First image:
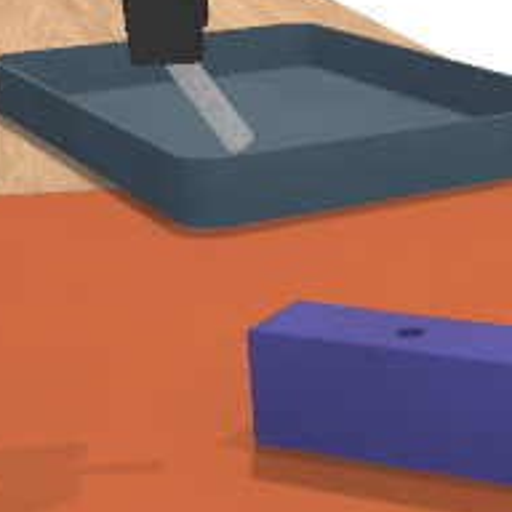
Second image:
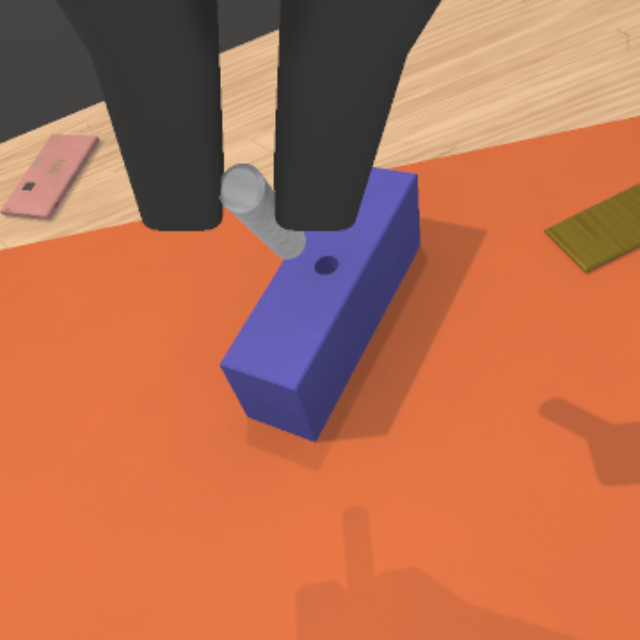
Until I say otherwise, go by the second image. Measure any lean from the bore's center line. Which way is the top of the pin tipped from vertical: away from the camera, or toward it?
toward
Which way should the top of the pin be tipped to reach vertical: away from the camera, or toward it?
away
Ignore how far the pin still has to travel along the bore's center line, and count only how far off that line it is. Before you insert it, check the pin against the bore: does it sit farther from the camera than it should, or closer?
Closer
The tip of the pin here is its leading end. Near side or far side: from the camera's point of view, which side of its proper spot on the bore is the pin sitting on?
Near side
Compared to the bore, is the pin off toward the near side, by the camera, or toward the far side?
Toward the near side, 30.7 mm.
